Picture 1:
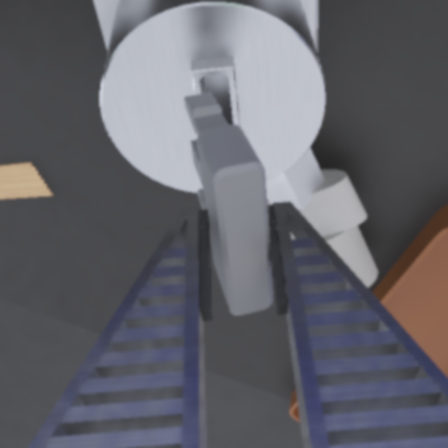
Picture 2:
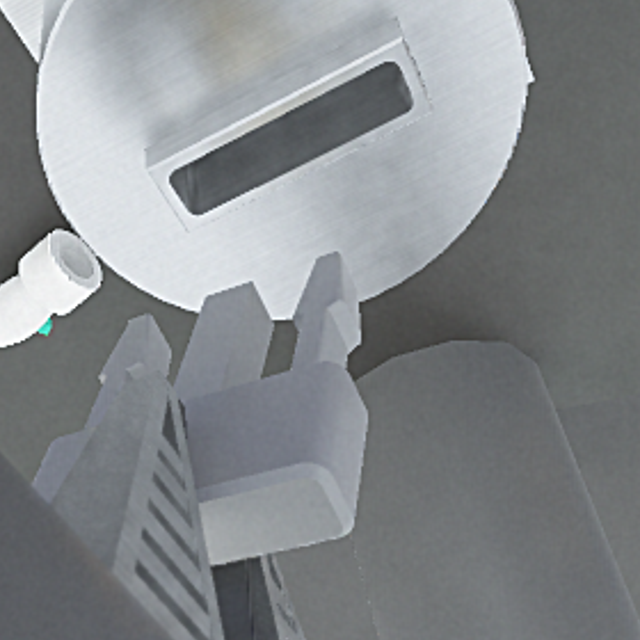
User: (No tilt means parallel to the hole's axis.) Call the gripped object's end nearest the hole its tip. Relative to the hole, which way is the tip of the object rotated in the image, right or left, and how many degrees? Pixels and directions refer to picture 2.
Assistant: Right, 13 degrees
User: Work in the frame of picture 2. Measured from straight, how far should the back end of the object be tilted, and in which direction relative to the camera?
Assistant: 8°, away from the camera
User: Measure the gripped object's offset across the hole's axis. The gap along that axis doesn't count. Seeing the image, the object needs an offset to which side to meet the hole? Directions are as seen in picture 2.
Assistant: The right
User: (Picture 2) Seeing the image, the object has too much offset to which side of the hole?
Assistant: The left
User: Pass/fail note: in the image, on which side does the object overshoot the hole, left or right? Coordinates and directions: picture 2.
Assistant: Left
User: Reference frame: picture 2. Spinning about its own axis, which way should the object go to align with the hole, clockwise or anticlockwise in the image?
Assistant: It should go anticlockwise.
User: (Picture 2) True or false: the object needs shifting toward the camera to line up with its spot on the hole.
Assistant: True
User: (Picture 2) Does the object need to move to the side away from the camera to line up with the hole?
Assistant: No
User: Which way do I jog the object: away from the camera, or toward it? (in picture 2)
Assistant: toward
